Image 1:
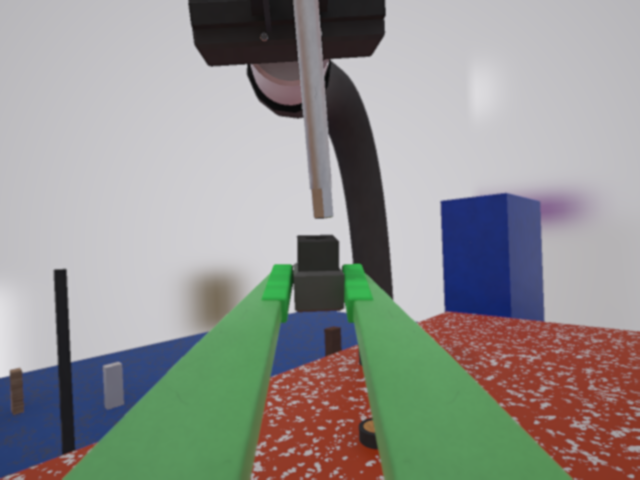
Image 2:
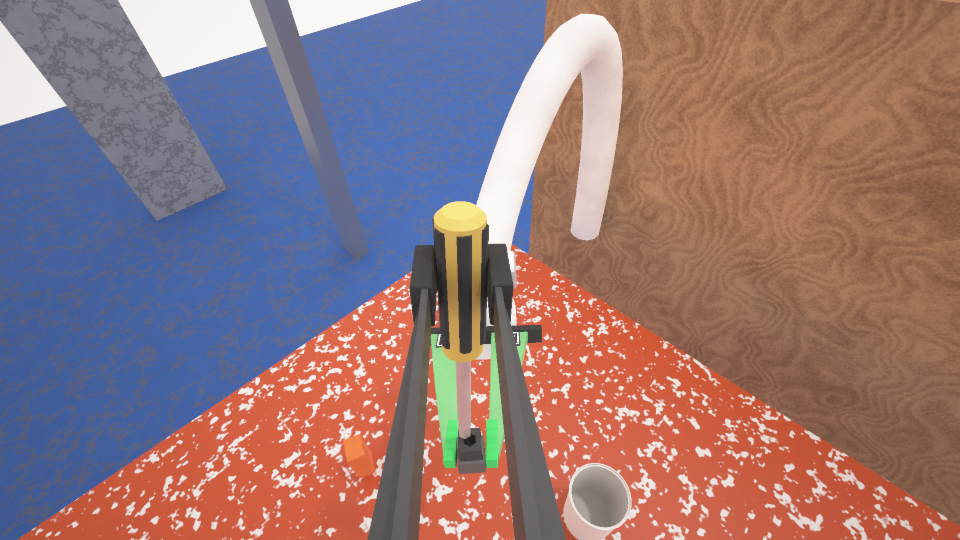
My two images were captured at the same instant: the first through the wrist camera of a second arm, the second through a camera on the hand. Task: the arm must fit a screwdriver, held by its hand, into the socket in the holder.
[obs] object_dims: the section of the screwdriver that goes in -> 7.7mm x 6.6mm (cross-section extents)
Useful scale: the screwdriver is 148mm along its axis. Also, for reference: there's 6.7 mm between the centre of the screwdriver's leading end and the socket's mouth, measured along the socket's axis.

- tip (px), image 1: [323, 217]
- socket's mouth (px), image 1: [316, 237]
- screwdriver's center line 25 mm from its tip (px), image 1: [317, 142]
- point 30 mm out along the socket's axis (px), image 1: [315, 147]
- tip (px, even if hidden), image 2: [464, 433]
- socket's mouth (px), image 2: [469, 439]
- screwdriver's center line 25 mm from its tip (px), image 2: [464, 408]
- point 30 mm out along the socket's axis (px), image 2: [465, 409]
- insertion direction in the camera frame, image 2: [0.06, 0.79, 0.61]
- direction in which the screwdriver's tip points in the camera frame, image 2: [-0.01, 0.79, 0.61]
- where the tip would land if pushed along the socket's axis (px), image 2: [465, 439]
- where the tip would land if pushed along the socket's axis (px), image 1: [323, 237]

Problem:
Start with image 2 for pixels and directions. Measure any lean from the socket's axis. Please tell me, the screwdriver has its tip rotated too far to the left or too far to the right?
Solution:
Too far to the left.

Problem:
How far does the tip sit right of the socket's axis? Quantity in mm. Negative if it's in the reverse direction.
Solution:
-2.3

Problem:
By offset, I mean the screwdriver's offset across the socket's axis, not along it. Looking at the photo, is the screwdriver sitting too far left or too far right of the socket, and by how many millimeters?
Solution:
Too far left, 2.3 mm

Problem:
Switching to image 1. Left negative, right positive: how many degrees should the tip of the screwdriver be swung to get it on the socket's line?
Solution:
-4°

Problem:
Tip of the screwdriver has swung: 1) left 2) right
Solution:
2
